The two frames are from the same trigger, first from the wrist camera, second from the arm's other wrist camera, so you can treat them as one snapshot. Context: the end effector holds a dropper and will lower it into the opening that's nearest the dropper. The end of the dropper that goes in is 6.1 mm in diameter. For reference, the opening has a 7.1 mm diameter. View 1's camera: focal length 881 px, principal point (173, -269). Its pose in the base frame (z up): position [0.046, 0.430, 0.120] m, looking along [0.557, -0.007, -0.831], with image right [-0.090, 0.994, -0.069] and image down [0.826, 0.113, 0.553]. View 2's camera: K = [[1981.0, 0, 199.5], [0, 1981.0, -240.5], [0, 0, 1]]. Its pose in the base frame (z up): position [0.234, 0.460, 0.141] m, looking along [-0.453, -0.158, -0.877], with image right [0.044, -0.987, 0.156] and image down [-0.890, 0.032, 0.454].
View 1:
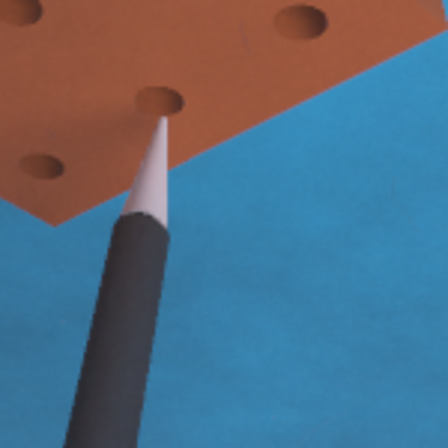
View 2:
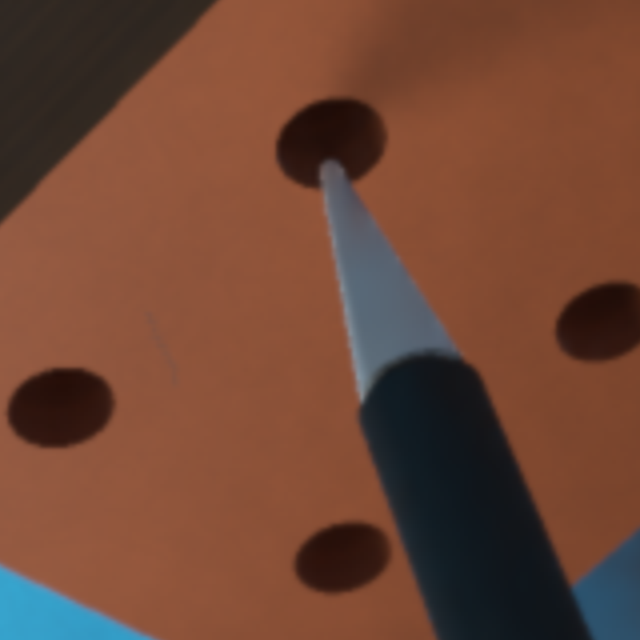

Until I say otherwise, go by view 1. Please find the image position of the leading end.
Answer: (163, 120)
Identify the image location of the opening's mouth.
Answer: (159, 101)
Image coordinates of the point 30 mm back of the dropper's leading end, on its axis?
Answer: (119, 345)
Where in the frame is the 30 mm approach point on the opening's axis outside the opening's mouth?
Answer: (137, 342)
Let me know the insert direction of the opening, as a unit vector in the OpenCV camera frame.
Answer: [0.07, -0.55, 0.83]
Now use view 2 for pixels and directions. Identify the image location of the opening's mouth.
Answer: (331, 144)
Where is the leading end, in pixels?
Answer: (328, 167)
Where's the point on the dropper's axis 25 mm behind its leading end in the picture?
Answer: (471, 531)
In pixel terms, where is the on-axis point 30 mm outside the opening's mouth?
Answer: (463, 530)
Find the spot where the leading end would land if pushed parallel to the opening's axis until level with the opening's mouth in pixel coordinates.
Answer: (320, 141)
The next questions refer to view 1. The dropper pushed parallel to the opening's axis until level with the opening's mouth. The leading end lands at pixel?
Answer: (164, 103)
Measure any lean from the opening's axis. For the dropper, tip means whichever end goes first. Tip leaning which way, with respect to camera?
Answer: Away from the camera.
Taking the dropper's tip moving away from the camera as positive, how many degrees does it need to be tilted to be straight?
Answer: -9°
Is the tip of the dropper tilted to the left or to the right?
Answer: The tip is tilted to the right.
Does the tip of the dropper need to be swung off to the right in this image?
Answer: No.
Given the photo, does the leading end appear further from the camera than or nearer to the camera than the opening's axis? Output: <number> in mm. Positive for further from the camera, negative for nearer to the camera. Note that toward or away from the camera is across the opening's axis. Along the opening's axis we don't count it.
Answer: 0.3
